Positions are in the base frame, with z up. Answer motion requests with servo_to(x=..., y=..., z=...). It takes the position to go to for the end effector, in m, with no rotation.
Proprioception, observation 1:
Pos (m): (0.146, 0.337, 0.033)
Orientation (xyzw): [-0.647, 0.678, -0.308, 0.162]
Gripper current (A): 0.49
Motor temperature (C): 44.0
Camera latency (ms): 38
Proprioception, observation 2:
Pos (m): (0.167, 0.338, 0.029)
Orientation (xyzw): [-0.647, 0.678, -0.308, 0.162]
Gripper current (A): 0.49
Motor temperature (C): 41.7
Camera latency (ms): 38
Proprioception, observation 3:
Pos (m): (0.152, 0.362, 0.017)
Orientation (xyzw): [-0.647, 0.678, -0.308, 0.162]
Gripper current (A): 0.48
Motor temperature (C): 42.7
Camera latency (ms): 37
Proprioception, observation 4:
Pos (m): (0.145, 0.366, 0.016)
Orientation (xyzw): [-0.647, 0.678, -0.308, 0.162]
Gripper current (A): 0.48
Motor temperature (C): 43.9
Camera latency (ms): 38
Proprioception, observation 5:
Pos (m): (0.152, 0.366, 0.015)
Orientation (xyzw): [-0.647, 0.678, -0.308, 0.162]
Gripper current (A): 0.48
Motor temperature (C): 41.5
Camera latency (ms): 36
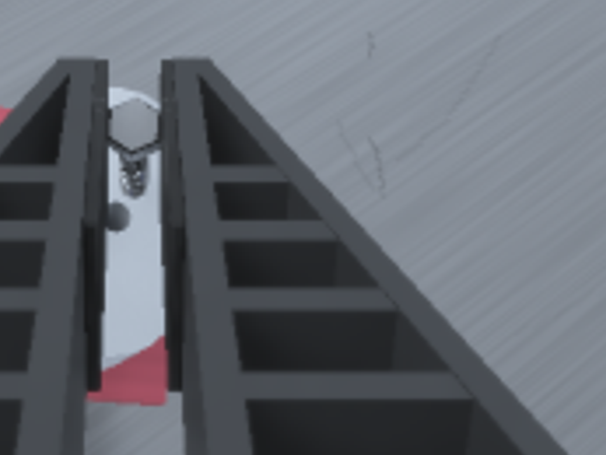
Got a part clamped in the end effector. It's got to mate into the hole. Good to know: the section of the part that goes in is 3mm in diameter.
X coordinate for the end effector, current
0.152
